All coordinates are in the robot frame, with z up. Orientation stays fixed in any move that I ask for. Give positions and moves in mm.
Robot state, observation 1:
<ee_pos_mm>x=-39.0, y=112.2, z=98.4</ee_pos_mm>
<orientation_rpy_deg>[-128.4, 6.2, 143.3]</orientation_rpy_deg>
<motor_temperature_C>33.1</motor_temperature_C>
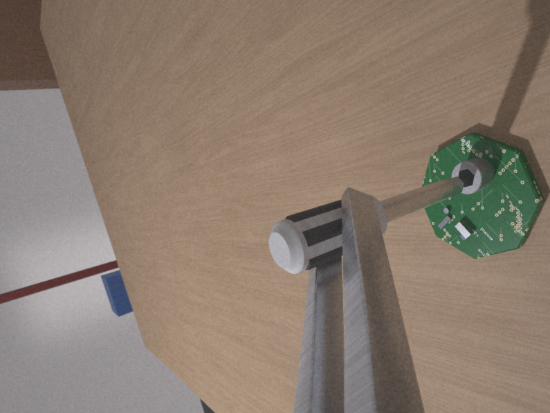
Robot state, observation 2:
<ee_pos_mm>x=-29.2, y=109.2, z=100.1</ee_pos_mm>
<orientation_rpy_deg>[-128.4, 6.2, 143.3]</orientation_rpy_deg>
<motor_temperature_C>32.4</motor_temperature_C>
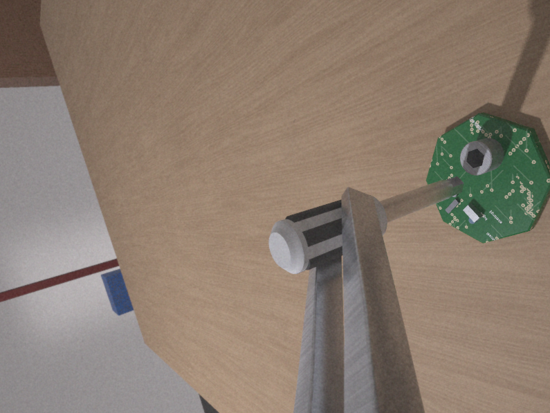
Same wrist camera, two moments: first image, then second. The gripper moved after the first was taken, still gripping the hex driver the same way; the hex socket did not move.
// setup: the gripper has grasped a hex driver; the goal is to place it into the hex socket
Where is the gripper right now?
x=-29.2, y=109.2, z=100.1
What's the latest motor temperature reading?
32.4 C
